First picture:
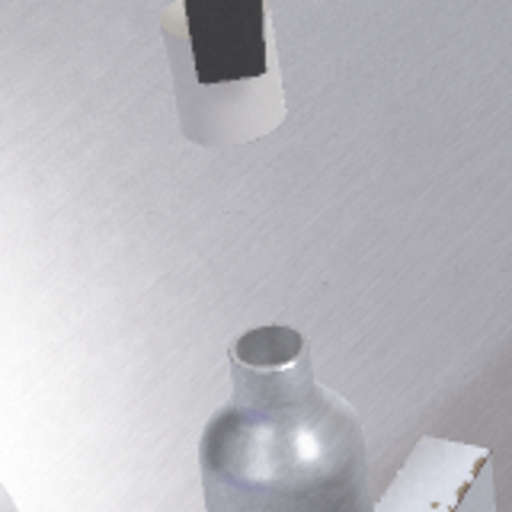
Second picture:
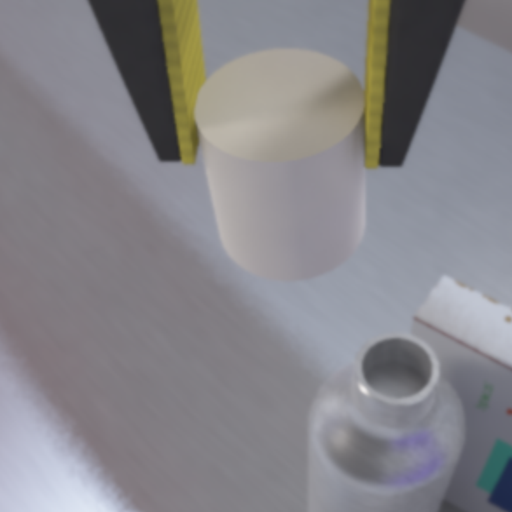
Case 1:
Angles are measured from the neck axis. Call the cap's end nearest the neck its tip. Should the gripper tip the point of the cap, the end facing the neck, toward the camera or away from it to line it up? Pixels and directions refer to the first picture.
Away from it
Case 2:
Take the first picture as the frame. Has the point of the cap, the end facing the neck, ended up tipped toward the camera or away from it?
Toward the camera
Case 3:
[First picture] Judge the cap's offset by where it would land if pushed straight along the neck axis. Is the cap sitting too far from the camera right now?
Yes
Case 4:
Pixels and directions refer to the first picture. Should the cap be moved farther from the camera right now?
No
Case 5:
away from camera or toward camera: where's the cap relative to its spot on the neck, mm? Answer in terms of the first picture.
away from camera, 19 mm
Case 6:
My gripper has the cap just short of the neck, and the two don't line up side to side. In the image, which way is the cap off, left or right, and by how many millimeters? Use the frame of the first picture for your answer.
Left, 2 mm
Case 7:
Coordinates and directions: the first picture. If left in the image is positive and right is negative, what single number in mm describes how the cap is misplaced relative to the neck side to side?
+2 mm
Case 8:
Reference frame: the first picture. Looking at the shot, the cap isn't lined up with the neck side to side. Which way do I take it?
Right
